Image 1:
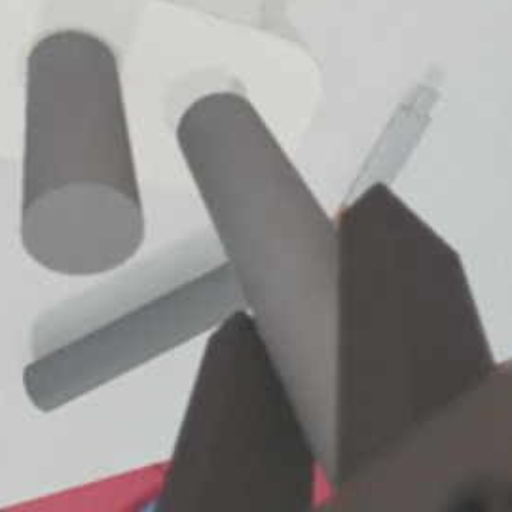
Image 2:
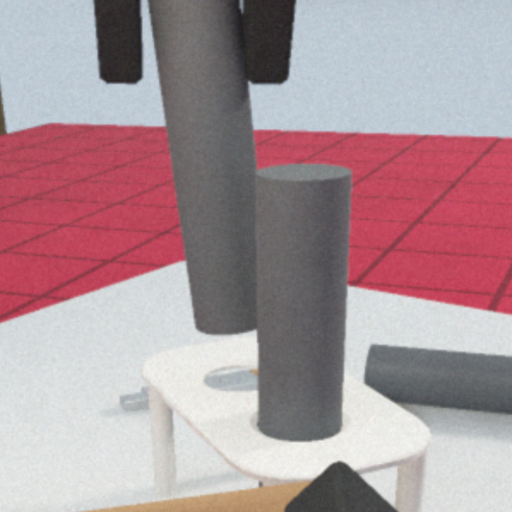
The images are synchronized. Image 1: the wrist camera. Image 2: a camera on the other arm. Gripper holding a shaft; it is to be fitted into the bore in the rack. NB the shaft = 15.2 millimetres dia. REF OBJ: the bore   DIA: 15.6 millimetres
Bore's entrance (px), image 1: [210, 108]
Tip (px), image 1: [219, 131]
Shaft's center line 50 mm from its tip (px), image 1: [323, 320]
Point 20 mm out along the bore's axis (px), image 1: [231, 168]
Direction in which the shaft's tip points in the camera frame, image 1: [-0.35, -0.54, 0.76]
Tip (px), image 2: [233, 321]
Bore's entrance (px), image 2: [241, 374]
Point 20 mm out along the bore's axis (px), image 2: [239, 277]
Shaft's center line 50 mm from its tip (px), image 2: [198, 36]
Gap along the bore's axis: 12 mm
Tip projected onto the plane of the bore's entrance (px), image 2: [235, 378]
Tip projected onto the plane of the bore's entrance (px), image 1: [207, 98]
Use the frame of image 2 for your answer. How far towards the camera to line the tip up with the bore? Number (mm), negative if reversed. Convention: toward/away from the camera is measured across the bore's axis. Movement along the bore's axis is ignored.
-2
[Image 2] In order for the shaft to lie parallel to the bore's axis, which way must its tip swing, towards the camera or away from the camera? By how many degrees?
0 deg
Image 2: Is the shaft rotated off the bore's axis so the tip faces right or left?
Right
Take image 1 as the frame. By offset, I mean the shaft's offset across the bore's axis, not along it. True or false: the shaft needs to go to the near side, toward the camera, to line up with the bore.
False
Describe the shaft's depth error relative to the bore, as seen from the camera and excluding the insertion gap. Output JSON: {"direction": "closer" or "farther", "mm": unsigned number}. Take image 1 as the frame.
{"direction": "closer", "mm": 2}
